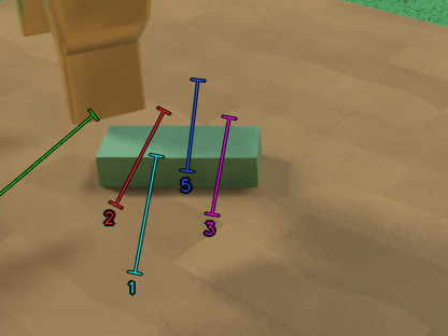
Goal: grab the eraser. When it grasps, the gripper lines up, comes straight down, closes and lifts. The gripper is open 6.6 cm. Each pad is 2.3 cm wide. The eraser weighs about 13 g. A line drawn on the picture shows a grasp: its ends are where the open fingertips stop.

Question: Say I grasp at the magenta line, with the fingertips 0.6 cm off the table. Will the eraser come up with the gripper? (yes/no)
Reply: yes
